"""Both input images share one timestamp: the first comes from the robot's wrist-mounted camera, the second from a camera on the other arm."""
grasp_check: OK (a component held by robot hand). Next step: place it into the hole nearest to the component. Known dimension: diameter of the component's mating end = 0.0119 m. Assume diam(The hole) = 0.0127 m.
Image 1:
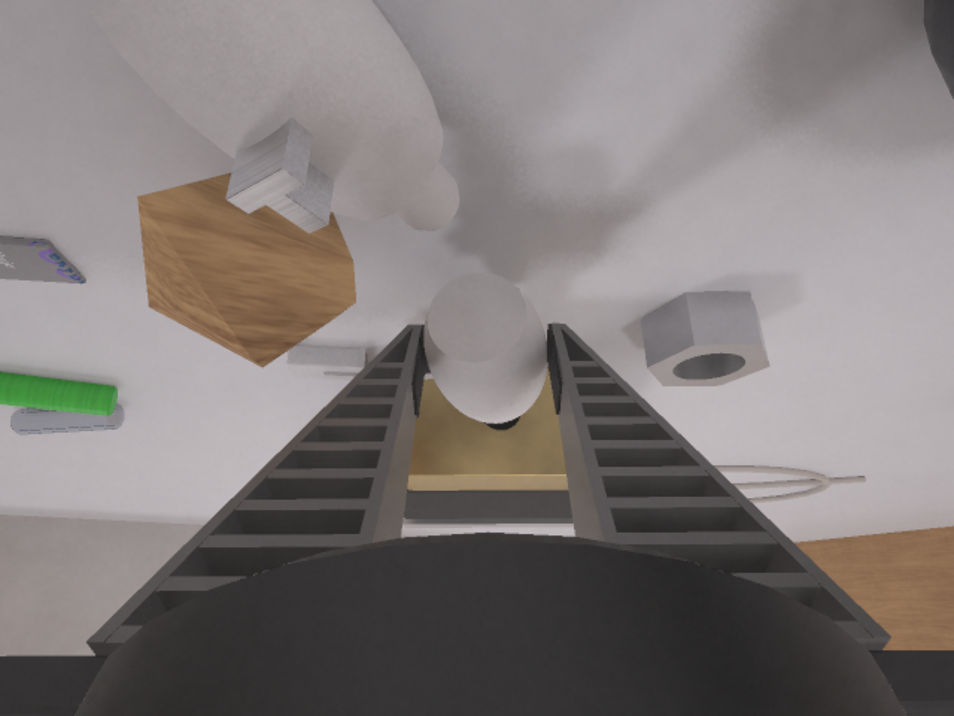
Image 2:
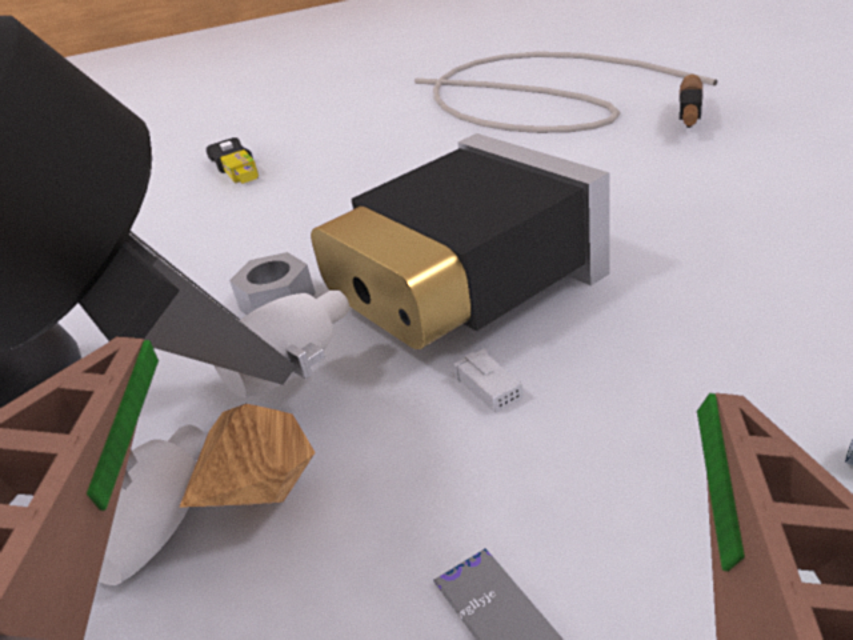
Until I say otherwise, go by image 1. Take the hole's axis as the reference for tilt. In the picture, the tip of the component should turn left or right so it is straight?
left

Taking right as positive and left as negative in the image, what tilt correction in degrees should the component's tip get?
-7°
